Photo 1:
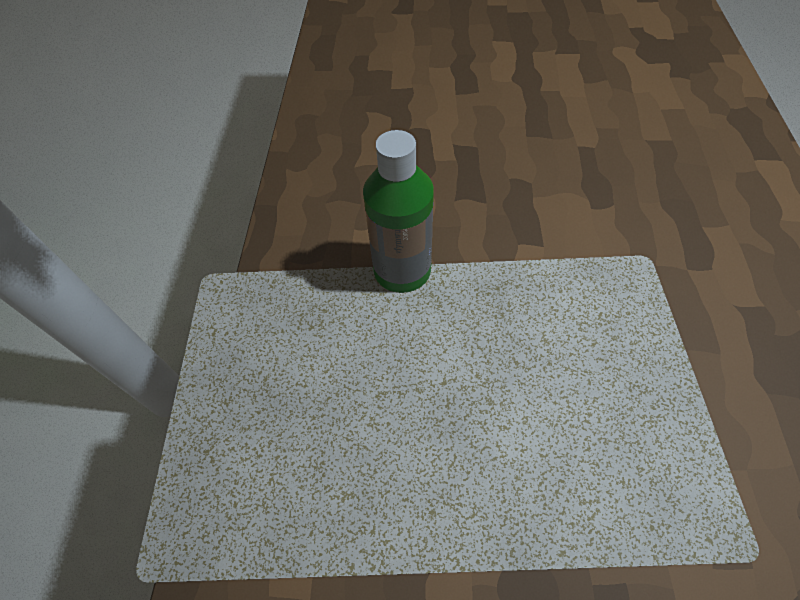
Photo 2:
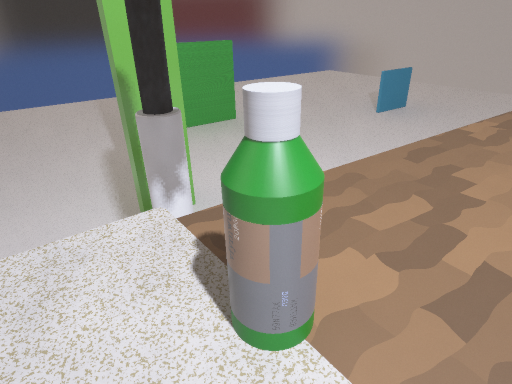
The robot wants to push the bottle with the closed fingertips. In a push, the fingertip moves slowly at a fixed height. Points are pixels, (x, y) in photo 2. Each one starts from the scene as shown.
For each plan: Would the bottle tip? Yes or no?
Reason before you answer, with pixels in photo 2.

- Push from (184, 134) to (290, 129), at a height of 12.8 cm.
Center of mass: (272, 238)
The push is 12.8 cm up, and the edge of the base is 2.7 cm past the center of mass.
Tipping takes table friction over about 0.2, and most tables have more.
Answer: Yes

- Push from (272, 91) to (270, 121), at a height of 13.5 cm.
Center of mass: (272, 238)
The push is 13.5 cm up, and the edge of the base is 2.7 cm past the center of mass.
Tipping takes table friction over about 0.2, and most tables have more.
Answer: Yes
